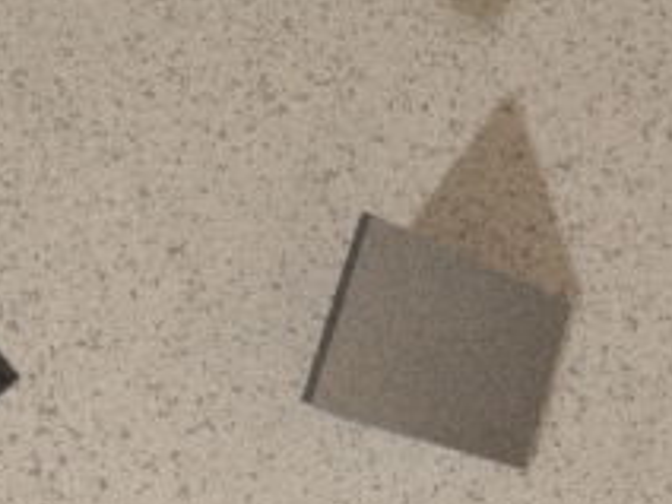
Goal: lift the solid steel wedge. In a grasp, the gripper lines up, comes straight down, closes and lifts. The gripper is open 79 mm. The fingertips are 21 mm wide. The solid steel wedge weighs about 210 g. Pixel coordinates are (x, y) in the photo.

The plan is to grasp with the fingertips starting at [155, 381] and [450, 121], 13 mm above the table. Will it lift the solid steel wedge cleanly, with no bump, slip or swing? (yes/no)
no
